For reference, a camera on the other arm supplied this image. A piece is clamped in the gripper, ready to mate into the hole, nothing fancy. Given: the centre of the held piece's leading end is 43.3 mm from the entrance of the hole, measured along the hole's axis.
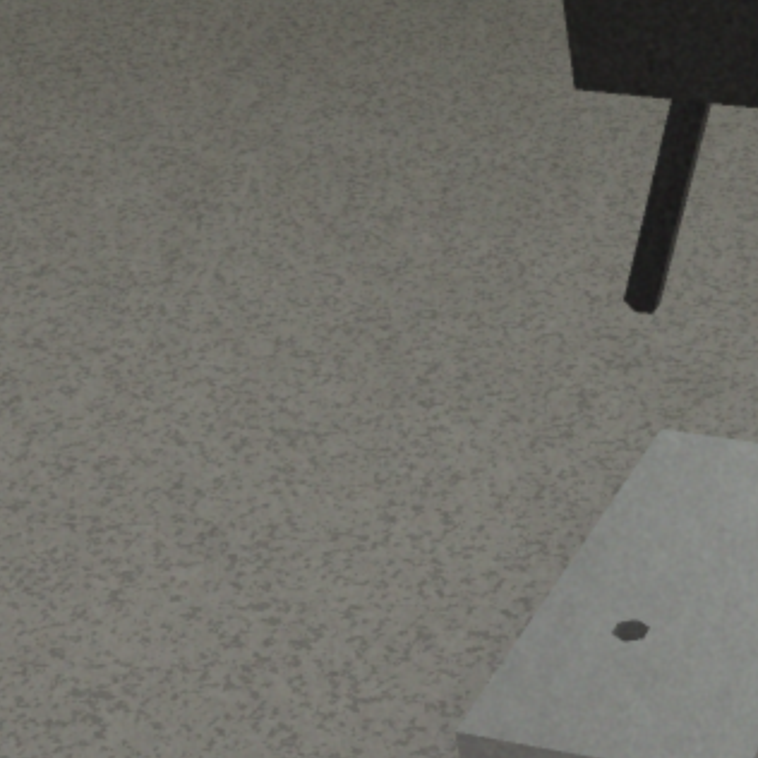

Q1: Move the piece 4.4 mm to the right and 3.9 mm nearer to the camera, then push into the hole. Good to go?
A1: Not yet. That move goes the wrong way. Swing the piece's tail end 15° to the left and 10° further from the camera, pivoting on its tip. Move the piece 4.4 mm to the left and 3.9 mm nearer to the camera. Then guide it straight in.
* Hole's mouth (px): [630, 630]
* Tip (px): [641, 304]
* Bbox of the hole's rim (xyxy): [612, 619, 649, 641]
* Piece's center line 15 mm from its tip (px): [669, 191]
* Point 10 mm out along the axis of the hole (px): [625, 566]
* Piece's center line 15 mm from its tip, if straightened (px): [632, 177]
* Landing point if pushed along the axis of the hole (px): [662, 611]
